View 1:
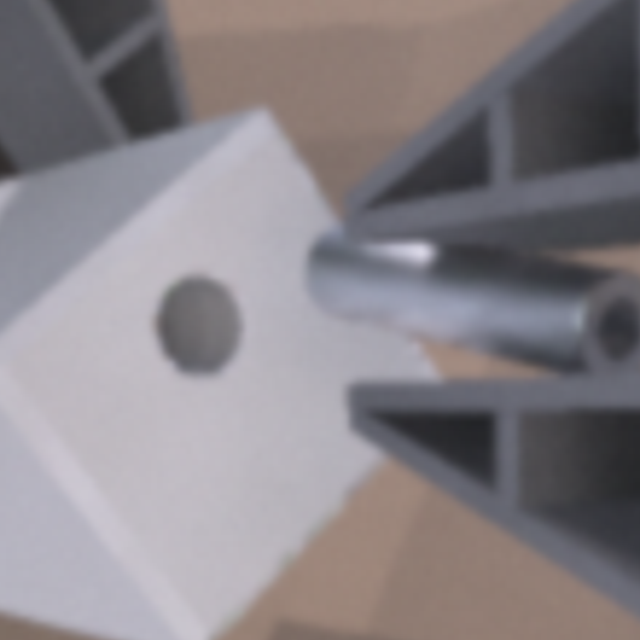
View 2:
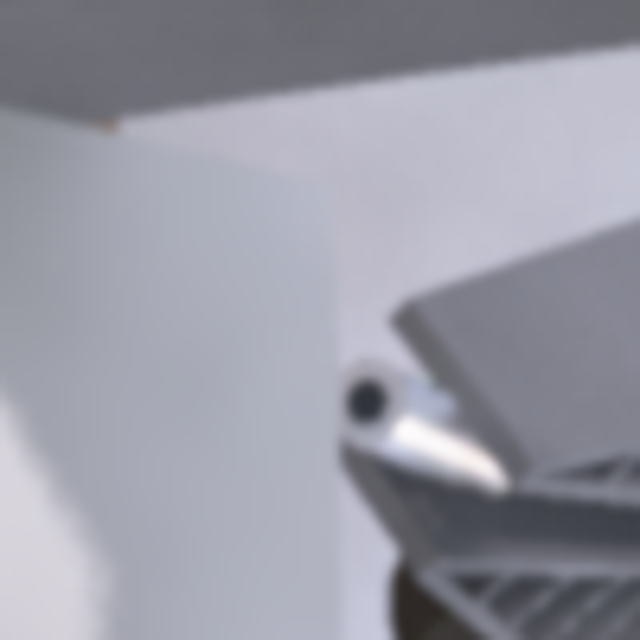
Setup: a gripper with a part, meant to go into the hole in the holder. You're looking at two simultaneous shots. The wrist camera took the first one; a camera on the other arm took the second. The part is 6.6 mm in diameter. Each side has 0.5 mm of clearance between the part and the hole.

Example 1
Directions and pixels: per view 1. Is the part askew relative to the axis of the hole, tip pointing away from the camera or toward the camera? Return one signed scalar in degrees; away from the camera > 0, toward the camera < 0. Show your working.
If it were straight, the part would be seen about 36° from end-on
It's seen about 35° from end-on
Its back end leans 36 - 35 = 1° toward the camera, so its tip points away from the camera
Answer: 1
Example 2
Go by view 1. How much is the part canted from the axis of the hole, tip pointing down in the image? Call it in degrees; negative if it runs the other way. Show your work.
Tip at (344, 270)
20 mm back along its center line: (533, 310)
If it were straight, that would be at (540, 247)
The difference has a component of 61.7 px down in the image
At about 16.86 px/mm, that's 61.7 / 16.86 = 3.7 mm
Its back end leans asin(3.7 / 20) = 11° that way, so its tip points up in the image
Answer: -11
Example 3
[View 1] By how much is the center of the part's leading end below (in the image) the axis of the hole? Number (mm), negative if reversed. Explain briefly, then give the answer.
Tip at (344, 270), hole at (203, 325)
Gap along the axis ≈ 15.9 mm
Pushed straight in, it lands at (225, 285)
Its miss has a component of 37.5 px up in the image
Scale that way ≈ 13.11 px/mm
Offset = 37.5 / 13.11 = 2.9 mm
Answer: -2.9
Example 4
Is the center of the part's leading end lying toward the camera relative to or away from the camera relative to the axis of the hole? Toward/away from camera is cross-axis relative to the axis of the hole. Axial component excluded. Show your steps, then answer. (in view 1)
View 1: tip at (344, 270), hole at (203, 325)
View 2: tip at (366, 402), hole at (234, 444)
Let g be the gap along the axis, d the offset away from view 1's camera, and s the offset downward in view 1
s ≈ -2.9 mm
In view 1 it looks 10.0 mm out along the axis: 0.51 g + 0.86 d + 0.02 s = 10.0
In view 2 it looks 9.9 mm out along the axis: 0.58 g - 0.49 d - 0.66 s = 9.9
Solving: g = 15.8 mm, d = 2.4 mm
Answer: away
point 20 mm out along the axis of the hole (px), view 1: (357, 312)
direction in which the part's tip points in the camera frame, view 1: [-0.58, -0.17, 0.80]
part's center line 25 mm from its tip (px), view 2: (478, 454)
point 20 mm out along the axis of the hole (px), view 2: (382, 451)
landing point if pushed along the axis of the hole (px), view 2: (247, 392)
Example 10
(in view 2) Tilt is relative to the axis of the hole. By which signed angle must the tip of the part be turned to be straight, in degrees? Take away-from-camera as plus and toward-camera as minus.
+7°
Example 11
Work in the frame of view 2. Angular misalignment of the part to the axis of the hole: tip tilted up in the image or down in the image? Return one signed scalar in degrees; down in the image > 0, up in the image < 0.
-8
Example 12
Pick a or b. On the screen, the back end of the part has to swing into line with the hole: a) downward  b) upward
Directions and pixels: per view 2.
b
